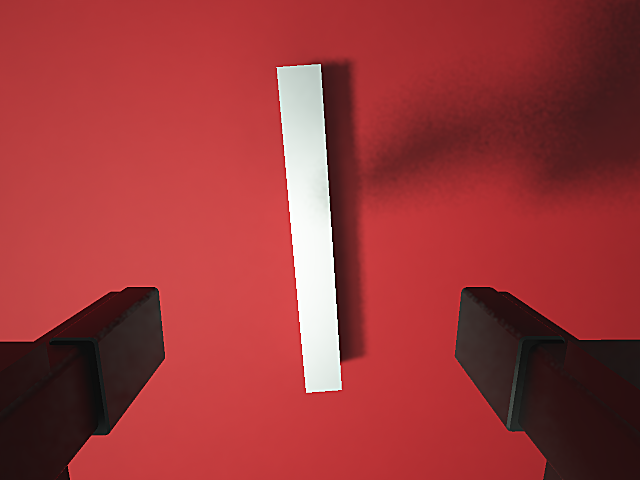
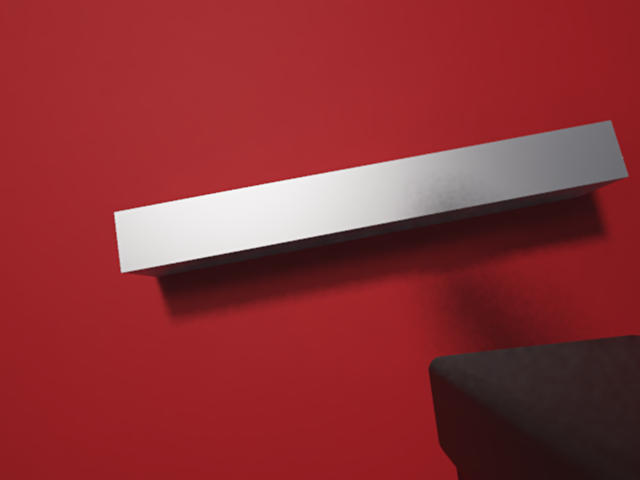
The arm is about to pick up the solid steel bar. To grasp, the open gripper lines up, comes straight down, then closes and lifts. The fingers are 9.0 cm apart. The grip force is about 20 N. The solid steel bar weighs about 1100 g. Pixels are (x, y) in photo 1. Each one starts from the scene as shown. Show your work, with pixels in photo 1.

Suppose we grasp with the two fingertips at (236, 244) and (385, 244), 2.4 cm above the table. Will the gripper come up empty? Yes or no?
Way in: clear.
The fingers overlap it by 0.7 cm from their tips.
Width at the pads: 2.4 cm
Once gripped, the pads press on it head-on.
Weight: about 1100 g
Center of mass: (312, 239), 0.1 cm horizontally from the middle of where it's gripped
The pads can hold that.
Answer: No

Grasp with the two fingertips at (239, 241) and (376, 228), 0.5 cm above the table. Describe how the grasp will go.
Way in: clear.
The fingers overlap it by 2.5 cm from their tips.
Width at the pads: 2.2 cm
Once gripped, the pads press on it head-on.
Weight: about 1100 g
Center of mass: (312, 239), 0.1 cm horizontally from the middle of where it's gripped
The pads can hold that.
Answer: It's held firmly, and lifts cleanly.

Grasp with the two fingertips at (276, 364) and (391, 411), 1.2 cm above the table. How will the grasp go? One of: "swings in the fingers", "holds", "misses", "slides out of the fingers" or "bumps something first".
Way in: clear.
The fingers overlap it by 1.8 cm from their tips.
They meet a corner or a slope.
That's too steep for friction to hold.
Answer: slides out of the fingers
